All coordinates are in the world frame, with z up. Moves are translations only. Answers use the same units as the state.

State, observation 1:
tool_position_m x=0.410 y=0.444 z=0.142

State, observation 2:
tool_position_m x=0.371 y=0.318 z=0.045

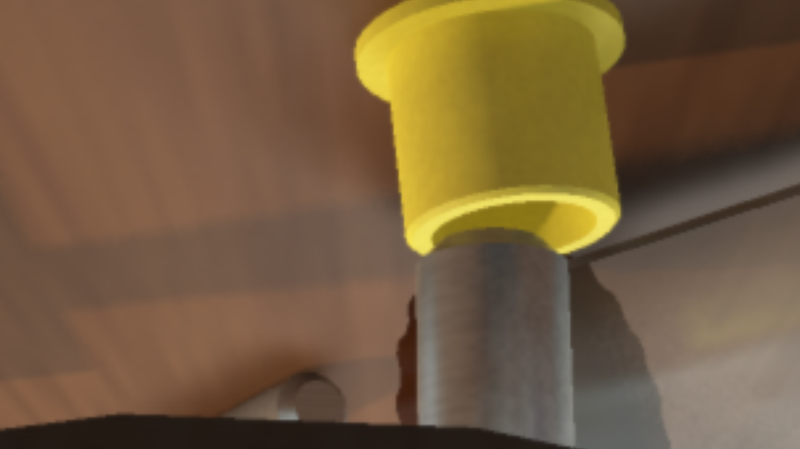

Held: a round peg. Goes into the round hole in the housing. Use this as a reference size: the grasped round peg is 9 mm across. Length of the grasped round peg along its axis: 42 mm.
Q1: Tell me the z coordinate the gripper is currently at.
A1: 0.045 m

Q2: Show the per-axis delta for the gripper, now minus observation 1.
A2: x=-0.039 y=-0.126 z=-0.097
